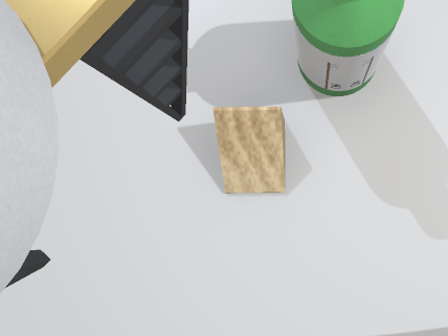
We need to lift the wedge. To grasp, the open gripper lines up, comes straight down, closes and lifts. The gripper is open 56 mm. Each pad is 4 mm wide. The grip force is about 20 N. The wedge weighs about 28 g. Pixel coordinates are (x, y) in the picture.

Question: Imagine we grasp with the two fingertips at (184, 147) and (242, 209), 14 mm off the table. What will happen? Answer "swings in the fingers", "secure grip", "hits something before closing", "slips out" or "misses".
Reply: misses
